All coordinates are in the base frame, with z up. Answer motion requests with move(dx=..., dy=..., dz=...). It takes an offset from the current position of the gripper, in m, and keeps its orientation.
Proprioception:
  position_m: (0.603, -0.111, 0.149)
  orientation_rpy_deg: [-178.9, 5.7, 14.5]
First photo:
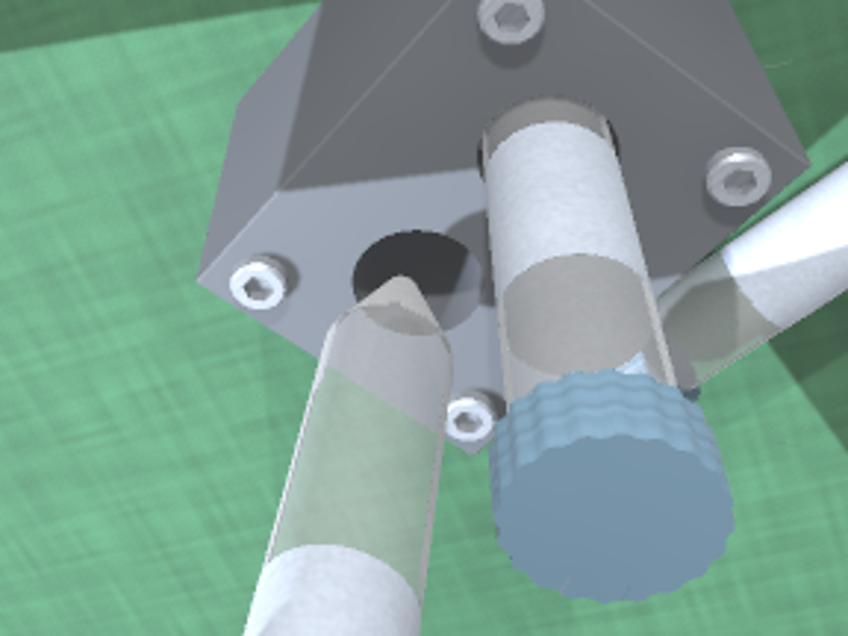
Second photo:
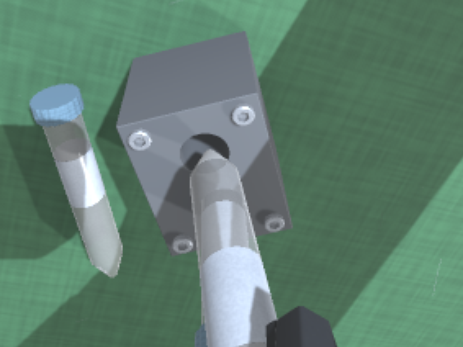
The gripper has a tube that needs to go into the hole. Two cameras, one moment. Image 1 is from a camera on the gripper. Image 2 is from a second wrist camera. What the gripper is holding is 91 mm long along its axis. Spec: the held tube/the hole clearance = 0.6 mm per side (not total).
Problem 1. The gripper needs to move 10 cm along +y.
move(dx=0.000, dy=0.100, dz=0.000)
